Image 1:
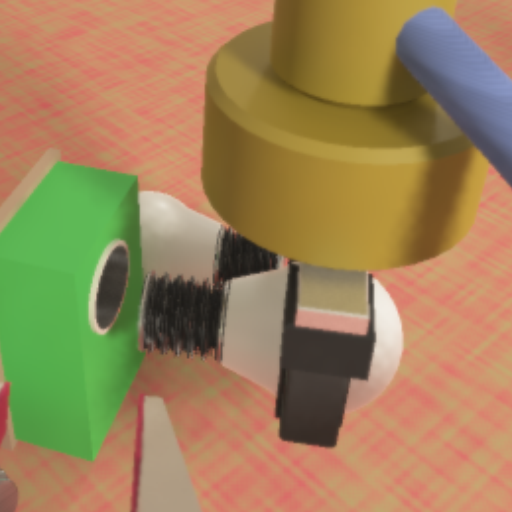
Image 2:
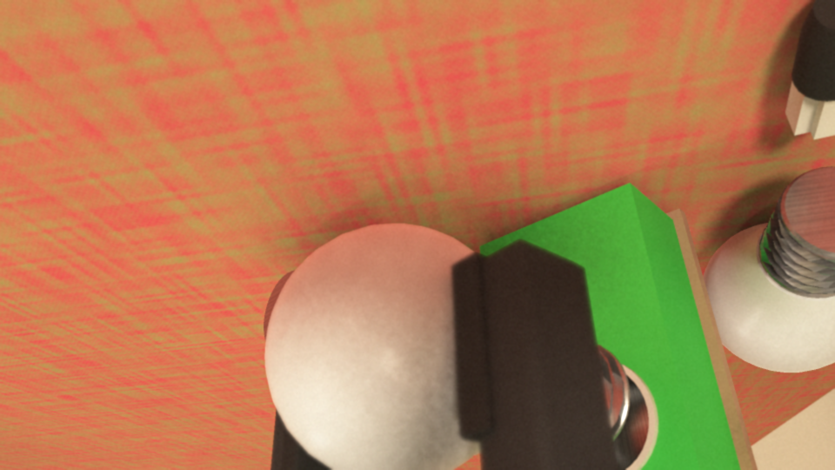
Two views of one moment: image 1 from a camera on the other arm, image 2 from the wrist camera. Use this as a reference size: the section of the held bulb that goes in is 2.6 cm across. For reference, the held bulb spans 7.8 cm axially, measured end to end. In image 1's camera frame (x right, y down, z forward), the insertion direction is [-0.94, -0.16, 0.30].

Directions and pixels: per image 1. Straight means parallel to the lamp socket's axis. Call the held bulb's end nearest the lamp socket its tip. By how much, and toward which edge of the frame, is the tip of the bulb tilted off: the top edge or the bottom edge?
5° toward the bottom edge
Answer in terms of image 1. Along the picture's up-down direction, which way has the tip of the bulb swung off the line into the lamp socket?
Downward
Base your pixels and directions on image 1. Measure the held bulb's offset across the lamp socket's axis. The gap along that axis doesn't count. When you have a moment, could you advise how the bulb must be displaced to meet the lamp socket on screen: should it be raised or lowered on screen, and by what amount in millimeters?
Raised, 4.8 mm
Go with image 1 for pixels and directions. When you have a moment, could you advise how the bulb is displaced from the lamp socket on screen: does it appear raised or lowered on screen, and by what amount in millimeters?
Lowered, 4.8 mm
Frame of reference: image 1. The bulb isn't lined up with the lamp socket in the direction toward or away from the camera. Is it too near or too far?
Too near
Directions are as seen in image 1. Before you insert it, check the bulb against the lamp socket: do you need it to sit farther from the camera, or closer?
Farther
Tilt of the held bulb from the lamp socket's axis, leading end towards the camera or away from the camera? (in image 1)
Towards
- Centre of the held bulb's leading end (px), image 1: [143, 310]
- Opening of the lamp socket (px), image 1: [112, 287]
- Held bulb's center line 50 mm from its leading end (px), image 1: [306, 332]
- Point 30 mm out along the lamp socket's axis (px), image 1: [202, 307]
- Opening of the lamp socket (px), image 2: [595, 419]
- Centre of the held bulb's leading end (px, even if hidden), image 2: [584, 398]
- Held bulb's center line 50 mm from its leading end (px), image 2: [415, 354]
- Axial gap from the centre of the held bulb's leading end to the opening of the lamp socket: 12.2 mm
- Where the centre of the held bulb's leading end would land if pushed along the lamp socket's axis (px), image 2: [609, 406]
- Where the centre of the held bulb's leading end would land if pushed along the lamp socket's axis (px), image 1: [107, 301]
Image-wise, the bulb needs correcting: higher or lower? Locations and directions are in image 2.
Lower
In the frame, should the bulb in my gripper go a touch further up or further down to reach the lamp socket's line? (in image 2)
down
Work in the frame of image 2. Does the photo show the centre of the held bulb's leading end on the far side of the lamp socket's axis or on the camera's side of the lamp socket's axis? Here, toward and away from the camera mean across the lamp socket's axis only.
Camera's side
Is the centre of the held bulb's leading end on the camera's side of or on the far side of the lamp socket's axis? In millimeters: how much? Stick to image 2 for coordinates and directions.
Camera's side, 2.9 mm
